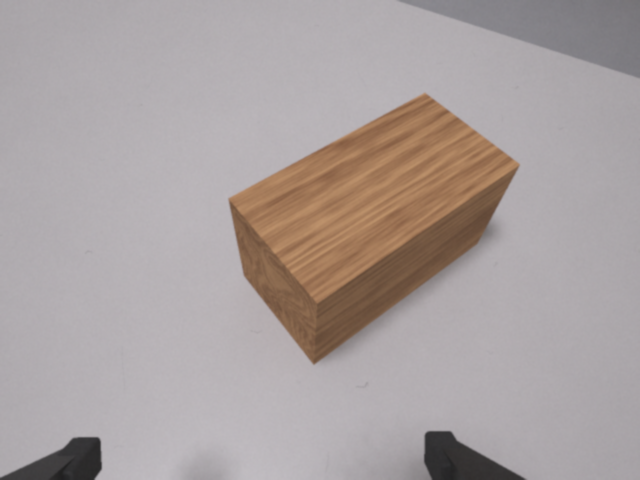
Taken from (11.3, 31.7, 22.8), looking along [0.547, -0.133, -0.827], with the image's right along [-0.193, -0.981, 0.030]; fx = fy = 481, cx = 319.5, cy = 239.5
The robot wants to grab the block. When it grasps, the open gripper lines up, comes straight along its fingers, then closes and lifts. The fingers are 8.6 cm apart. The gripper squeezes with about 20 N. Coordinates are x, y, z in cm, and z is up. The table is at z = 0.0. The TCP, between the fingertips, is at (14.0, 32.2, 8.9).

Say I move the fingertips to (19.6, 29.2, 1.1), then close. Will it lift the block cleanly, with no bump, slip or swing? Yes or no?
No

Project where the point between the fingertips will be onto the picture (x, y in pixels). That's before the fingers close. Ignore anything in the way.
(325, 346)

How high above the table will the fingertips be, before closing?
1.1 cm

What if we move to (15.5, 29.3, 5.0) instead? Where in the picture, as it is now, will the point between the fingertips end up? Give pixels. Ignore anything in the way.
(347, 413)

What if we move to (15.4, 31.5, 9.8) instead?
(284, 383)
